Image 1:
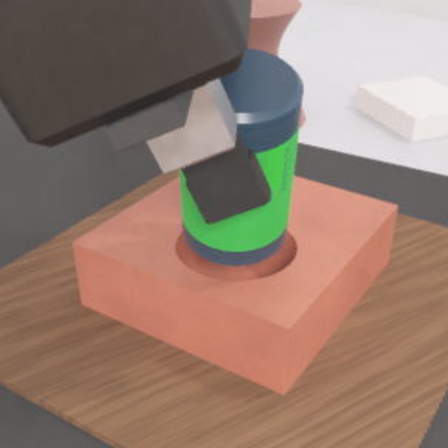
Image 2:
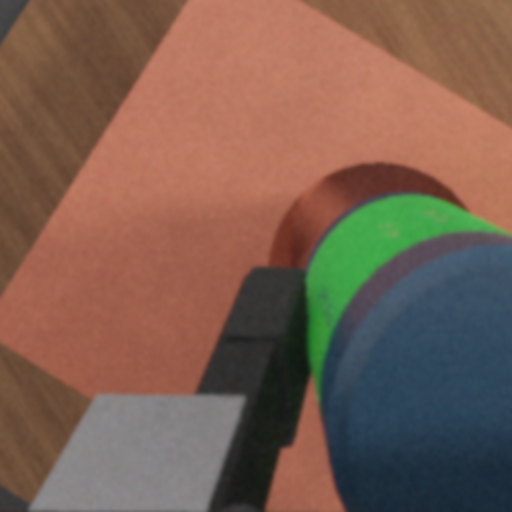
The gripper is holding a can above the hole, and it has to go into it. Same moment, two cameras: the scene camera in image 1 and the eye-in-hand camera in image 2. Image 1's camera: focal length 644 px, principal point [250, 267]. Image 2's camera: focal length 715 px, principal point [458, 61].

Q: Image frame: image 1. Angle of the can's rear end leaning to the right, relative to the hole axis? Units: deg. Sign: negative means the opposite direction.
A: 1
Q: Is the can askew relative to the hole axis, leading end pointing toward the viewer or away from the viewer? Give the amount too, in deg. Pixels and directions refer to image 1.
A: 15° away
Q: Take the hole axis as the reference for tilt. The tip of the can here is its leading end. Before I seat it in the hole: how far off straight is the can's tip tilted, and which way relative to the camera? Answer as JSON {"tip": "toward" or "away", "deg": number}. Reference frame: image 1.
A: {"tip": "away", "deg": 15}
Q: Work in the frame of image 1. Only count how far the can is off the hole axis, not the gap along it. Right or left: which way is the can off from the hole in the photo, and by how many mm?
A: Left, 1 mm
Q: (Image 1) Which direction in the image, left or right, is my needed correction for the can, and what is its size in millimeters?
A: Right, 1 mm
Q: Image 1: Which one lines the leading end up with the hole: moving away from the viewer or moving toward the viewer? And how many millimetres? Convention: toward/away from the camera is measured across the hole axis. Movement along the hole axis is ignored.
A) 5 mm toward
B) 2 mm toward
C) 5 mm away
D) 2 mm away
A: C
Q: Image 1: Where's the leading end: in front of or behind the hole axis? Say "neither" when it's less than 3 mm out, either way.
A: In front
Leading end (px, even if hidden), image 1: [234, 230]
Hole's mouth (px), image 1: [236, 245]
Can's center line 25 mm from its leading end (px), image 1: [236, 179]
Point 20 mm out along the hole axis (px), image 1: [237, 199]
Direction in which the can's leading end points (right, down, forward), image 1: [-0.04, 0.65, 0.76]
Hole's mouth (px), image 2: [377, 273]
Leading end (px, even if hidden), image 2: [398, 287]
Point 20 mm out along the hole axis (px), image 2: [365, 298]
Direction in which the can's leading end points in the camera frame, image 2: [-0.26, 0.07, 0.96]
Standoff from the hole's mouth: 10 mm
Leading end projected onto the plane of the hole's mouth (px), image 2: [401, 275]
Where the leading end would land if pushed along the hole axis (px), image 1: [234, 252]
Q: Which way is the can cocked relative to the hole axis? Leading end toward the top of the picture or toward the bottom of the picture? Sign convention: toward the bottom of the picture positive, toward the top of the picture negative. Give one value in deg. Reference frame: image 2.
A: 1
